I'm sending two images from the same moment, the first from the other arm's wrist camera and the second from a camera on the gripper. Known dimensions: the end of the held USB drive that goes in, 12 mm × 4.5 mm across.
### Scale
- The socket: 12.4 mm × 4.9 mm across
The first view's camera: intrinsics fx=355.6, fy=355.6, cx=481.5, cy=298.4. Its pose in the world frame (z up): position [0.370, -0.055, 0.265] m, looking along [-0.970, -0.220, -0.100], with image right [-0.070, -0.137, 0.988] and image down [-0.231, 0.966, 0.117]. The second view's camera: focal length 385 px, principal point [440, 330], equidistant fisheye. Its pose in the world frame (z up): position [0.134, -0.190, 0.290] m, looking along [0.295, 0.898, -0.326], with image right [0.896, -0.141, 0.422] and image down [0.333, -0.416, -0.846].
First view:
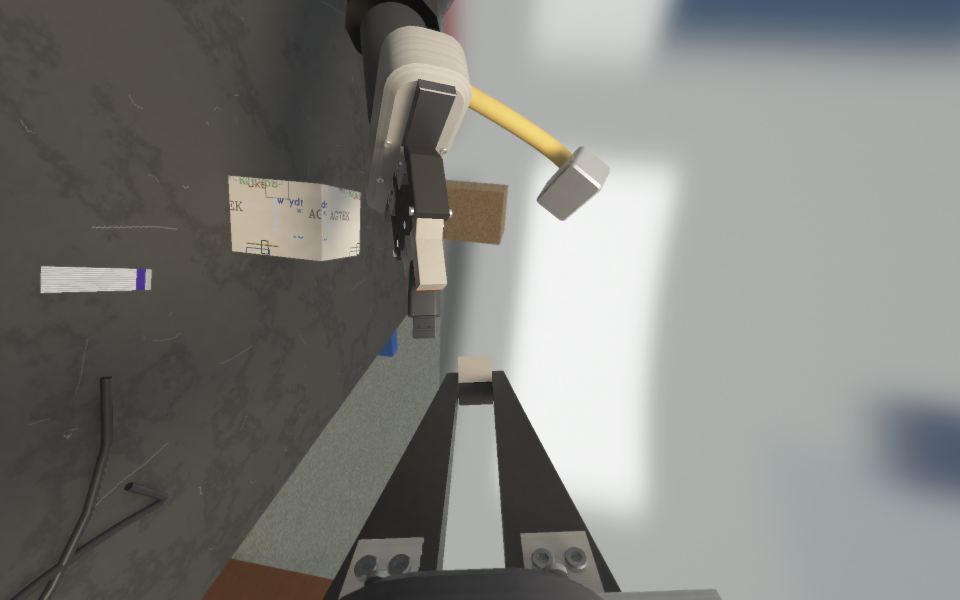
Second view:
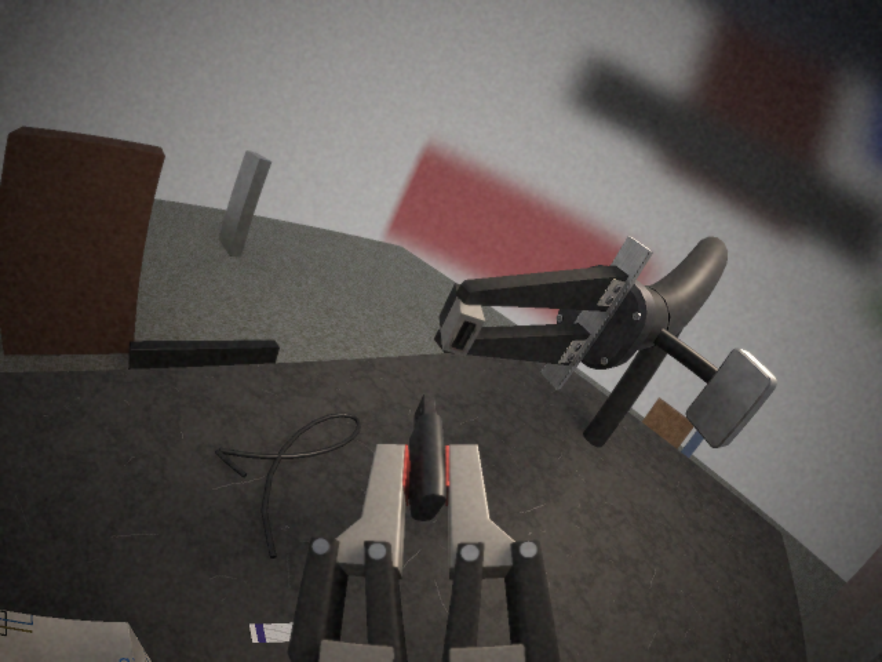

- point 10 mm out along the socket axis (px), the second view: [466, 352]
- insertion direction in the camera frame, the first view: [0.04, 0.97, -0.23]
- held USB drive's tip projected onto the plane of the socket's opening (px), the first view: [424, 359]
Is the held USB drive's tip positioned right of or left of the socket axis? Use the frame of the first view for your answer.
left
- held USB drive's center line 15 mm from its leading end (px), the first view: [424, 311]
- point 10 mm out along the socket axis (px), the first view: [474, 337]
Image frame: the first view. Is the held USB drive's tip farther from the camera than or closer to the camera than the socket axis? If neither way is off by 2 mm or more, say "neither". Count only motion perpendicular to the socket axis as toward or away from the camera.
farther
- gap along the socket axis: 11.6 mm
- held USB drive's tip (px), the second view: [424, 406]
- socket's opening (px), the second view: [463, 335]
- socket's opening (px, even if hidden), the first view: [474, 356]
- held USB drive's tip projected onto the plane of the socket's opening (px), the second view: [423, 385]
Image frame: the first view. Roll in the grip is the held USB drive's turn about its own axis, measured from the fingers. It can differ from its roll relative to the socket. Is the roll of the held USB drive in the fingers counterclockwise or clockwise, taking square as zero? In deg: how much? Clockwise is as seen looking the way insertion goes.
20 degrees clockwise
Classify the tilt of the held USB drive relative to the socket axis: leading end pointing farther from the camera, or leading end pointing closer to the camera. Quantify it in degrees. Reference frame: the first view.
1 degree closer
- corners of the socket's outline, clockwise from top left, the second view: [464, 320], [476, 324], [462, 350], [450, 346]
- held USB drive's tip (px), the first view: [424, 338]
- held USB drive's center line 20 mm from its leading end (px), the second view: [425, 447]
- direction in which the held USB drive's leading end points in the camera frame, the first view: [0.03, 0.97, -0.25]
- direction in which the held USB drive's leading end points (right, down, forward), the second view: [-0.06, -0.55, 0.84]
